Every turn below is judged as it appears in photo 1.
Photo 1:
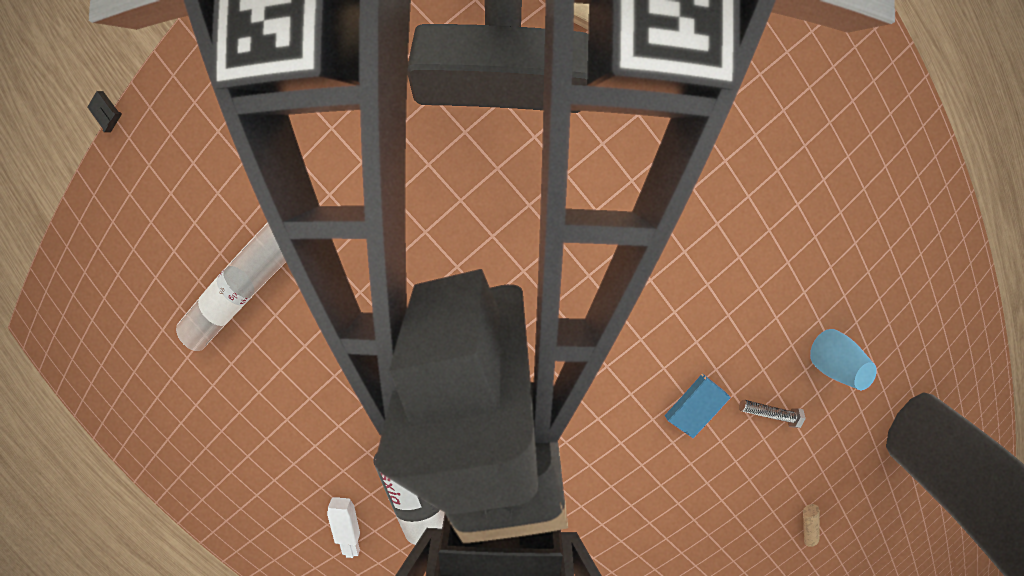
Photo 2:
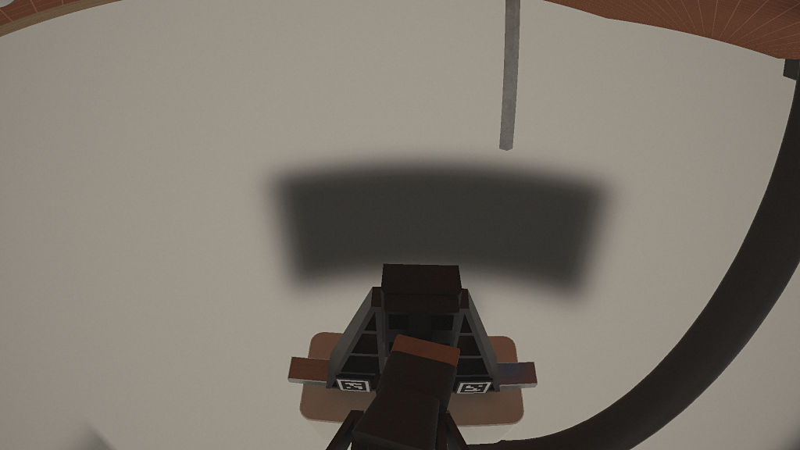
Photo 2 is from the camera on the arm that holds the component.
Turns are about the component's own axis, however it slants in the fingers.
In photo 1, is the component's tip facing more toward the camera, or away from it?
Away
